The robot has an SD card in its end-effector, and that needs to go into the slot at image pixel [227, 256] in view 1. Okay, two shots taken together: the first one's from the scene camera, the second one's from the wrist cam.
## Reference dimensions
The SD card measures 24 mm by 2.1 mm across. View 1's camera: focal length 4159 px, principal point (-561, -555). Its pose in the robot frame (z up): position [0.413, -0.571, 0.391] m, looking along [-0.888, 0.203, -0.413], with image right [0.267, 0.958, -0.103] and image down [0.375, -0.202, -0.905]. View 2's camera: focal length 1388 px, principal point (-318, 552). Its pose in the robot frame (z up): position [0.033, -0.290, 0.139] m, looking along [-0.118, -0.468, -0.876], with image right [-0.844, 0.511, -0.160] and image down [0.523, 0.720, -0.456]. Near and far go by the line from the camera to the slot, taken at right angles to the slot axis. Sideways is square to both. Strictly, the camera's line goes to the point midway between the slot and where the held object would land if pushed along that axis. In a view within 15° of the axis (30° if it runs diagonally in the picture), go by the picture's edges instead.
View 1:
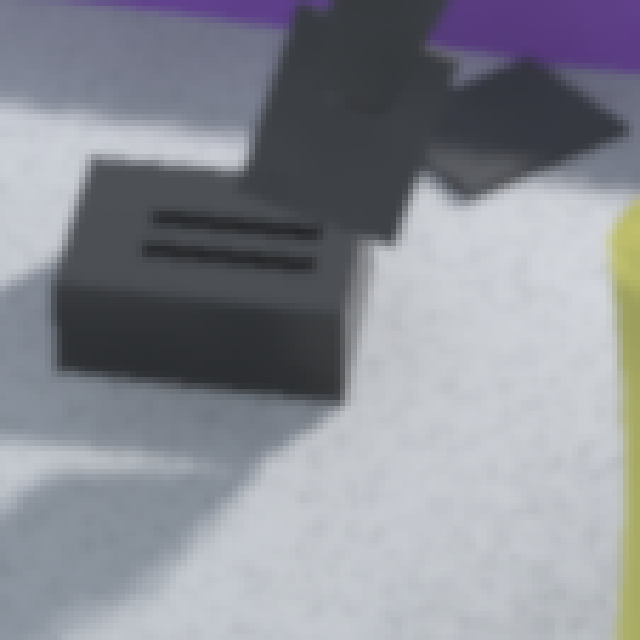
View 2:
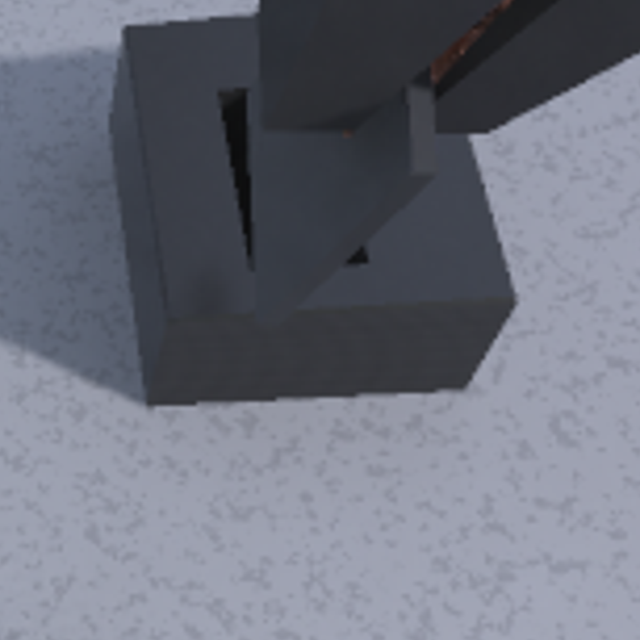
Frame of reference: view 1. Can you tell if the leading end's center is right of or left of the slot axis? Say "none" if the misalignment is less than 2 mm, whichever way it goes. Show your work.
Leading end at (315, 217), slot at (227, 256)
Gap along the axis ≈ 10.5 mm
Pushed straight in, it lands at (316, 277)
Its miss has a component of 87.8 px right
Scale that way ≈ 6.92 px/mm
Offset = 87.8 / 6.92 = 12.7 mm
So: right
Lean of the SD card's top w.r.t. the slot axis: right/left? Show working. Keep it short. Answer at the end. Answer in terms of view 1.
Leading end at (315, 217)
10 mm back along its center line: (334, 160)
If it were straight, that would be at (313, 160)
The difference has a component of 20.7 px right
At about 7.07 px/mm, that's 20.7 / 7.07 = 2.9 mm
Its top leans asin(2.9 / 10) = 17° that way, so its leading end points left
So: right
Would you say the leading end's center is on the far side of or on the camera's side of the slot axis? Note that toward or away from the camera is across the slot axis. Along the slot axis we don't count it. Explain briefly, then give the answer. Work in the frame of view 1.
View 1: leading end at (315, 217), slot at (227, 256)
View 2: leading end at (261, 208), slot at (250, 176)
Let g be the gap along the axis, d the offset away from view 1's camera, and s the offset to the right in view 1
s ≈ 12.7 mm
In view 1 it looks 5.6 mm out along the axis: 0.81 g + 0.59 d - 0.01 s = 5.6
In view 2 it looks 1.8 mm across the axis (right is positive): 0.88 d + 0.47 s = 1.8
Solving: g = 10.5 mm, d = -4.7 mm
So: camera's side
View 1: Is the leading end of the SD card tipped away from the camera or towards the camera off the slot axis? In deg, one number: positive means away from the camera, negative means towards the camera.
-4
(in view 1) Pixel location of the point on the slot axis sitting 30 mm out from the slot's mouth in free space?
(222, 84)
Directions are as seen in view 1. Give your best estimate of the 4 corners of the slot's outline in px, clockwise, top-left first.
(143, 241), (316, 258), (313, 273), (139, 255)
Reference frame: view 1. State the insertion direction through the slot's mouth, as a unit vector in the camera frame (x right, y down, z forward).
[0.10, 0.90, 0.41]
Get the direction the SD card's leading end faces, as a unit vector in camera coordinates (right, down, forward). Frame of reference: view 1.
[-0.20, 0.90, 0.39]
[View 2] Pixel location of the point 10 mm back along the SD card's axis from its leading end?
(301, 160)
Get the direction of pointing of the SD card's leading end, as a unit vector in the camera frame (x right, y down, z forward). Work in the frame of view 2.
[0.05, 0.19, 0.98]
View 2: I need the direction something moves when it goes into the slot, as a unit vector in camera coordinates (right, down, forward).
[0.16, 0.46, 0.88]
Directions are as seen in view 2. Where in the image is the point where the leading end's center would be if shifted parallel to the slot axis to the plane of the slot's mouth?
(240, 276)
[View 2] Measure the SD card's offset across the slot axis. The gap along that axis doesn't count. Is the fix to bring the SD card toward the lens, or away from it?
Away from the lens, 13.4 mm.
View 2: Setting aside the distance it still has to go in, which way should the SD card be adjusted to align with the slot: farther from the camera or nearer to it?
Farther
